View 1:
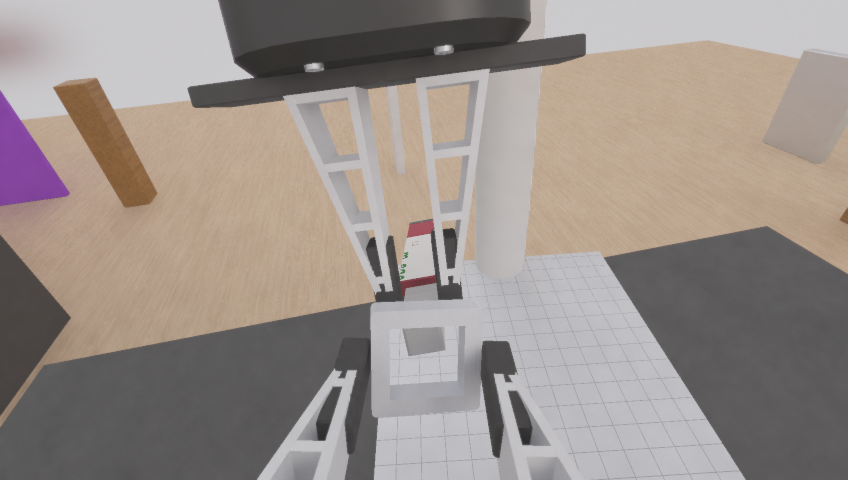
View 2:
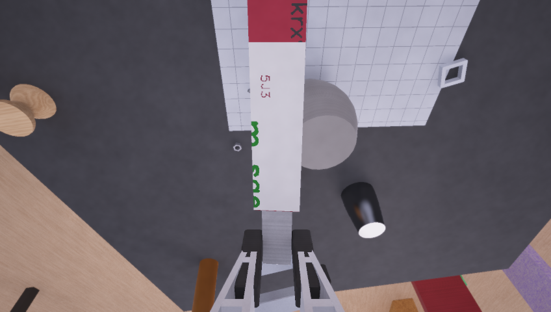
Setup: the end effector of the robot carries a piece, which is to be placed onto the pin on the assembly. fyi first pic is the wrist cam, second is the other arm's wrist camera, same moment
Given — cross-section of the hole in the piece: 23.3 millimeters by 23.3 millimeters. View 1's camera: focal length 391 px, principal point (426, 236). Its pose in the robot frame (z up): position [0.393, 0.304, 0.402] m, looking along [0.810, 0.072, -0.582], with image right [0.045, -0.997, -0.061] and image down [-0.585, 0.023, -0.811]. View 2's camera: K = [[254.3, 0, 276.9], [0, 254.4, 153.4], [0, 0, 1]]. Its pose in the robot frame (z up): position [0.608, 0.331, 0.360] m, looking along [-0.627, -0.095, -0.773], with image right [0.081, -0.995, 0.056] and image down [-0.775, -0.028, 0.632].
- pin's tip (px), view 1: (423, 338)
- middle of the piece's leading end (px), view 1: (423, 350)
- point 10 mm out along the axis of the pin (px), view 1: (422, 354)
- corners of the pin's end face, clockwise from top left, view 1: (404, 326), (436, 321), (442, 349), (410, 355)
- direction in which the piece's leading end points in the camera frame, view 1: [-0.14, -0.17, 0.98]
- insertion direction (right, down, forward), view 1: [0.01, -0.27, 0.96]
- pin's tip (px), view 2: (277, 256)
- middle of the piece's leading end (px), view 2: (278, 272)
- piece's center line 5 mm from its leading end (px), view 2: (280, 280)
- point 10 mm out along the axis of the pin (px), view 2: (277, 271)
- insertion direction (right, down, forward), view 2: [0.00, -0.94, -0.33]
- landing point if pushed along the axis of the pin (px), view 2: (278, 257)
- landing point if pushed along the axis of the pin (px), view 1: (424, 335)
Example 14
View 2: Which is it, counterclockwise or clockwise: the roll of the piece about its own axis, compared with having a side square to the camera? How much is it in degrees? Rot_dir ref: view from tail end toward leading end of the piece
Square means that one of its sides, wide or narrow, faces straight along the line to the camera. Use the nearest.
1° clockwise
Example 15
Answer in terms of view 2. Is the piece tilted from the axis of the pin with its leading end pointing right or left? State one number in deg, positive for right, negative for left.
-9
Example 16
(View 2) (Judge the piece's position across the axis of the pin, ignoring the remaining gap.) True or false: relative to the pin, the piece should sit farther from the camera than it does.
True
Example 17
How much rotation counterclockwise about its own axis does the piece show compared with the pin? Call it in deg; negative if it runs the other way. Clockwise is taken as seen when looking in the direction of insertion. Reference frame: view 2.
-12
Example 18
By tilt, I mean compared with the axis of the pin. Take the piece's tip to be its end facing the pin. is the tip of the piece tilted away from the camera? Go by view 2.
yes
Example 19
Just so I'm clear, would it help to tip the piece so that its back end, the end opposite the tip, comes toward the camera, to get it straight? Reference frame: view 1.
No
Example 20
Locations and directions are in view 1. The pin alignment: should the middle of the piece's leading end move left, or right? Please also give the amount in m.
0.000 m
